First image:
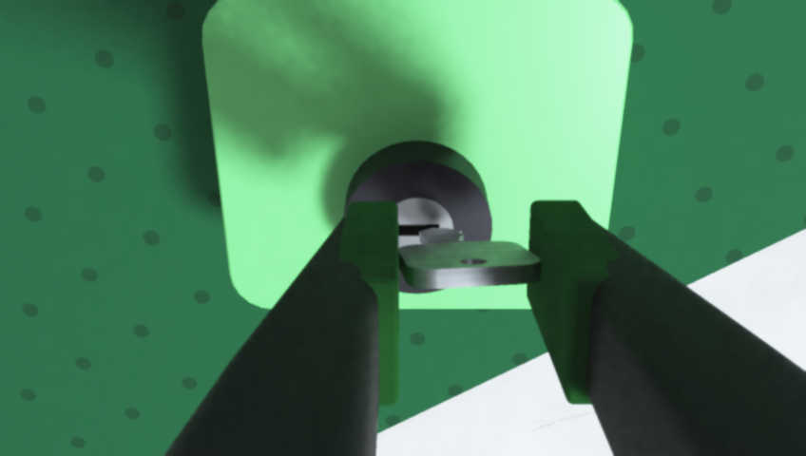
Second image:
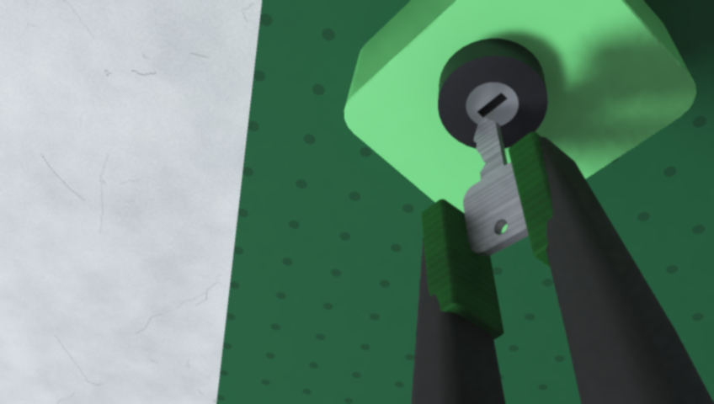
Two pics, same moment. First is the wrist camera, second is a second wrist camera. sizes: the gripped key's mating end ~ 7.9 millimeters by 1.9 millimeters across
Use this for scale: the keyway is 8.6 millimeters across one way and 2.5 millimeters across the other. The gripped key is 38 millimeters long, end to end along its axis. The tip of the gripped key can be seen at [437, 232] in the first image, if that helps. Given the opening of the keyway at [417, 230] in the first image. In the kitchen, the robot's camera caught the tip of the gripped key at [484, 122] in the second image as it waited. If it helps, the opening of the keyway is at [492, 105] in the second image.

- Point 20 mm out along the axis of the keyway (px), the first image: [419, 283]
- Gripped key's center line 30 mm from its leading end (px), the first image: [468, 265]
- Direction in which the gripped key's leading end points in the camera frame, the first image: [-0.11, -0.16, 0.98]
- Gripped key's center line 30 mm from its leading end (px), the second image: [501, 214]
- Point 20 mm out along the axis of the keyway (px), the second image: [494, 145]
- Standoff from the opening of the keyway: 3.1 mm
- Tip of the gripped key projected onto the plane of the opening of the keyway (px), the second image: [483, 116]
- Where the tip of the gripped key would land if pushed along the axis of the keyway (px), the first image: [437, 225]
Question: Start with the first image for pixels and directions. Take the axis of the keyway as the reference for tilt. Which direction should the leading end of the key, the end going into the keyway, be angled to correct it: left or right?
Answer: right
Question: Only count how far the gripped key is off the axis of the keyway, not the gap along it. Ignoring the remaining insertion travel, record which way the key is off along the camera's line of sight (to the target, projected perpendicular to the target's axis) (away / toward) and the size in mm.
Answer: Toward, 0.8 mm
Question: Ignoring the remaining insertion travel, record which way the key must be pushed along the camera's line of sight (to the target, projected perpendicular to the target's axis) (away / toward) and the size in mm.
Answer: Away, 0.8 mm
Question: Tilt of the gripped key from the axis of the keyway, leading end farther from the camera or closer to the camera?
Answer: Farther
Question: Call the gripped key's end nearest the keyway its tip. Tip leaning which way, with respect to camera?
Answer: Away from the camera.
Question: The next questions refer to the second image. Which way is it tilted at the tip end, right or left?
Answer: left
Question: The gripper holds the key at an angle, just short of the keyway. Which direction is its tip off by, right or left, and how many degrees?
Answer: Left, 6 degrees
